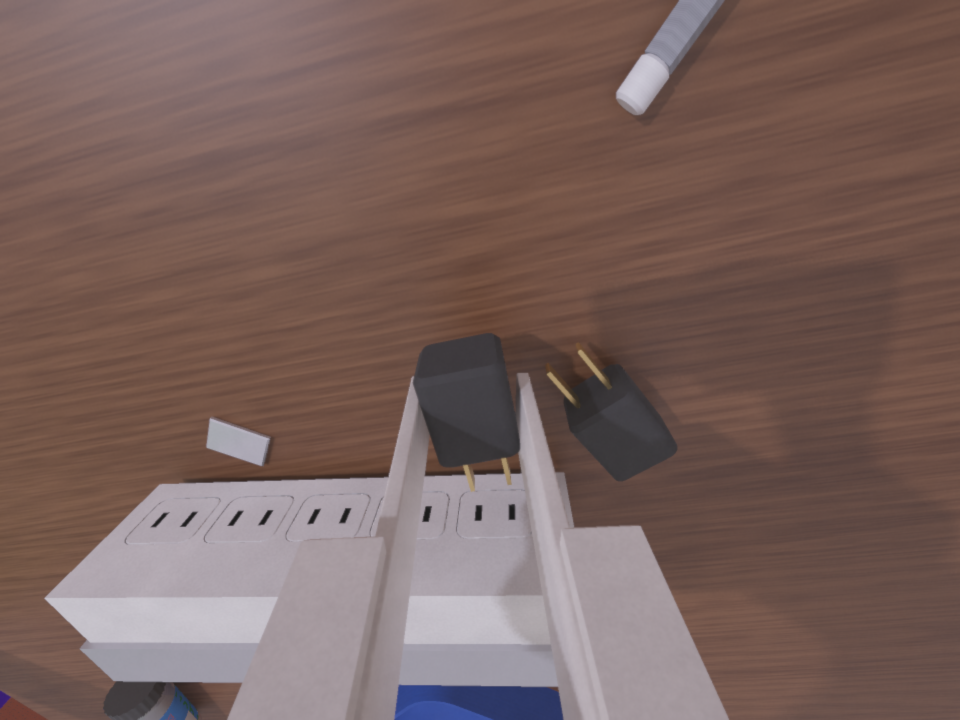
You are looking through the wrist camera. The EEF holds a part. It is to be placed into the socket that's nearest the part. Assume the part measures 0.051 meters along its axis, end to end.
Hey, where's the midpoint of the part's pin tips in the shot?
(491, 482)

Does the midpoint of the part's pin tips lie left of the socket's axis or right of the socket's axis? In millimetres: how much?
0.4 mm left

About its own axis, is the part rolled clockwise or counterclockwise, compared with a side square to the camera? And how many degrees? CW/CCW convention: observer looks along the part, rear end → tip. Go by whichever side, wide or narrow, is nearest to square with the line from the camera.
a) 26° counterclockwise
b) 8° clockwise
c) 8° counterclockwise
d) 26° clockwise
b

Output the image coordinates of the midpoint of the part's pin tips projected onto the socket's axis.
(491, 472)

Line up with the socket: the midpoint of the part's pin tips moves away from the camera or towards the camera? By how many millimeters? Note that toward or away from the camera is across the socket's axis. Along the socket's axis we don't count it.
4.5 mm away

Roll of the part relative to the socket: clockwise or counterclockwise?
Counterclockwise

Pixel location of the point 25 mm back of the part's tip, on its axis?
(476, 425)

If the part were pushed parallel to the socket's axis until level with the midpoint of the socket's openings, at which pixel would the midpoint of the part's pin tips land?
(495, 522)

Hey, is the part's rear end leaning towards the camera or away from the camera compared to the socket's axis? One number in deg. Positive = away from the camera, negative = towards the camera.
1

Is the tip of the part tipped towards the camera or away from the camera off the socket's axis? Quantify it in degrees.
1° towards

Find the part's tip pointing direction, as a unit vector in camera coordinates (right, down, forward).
[0.20, 0.86, 0.46]

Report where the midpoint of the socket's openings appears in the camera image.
(495, 512)

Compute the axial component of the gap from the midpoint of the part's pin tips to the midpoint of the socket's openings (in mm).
20.3

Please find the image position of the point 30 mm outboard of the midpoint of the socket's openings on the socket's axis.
(489, 451)

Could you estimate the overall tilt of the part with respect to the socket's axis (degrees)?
7
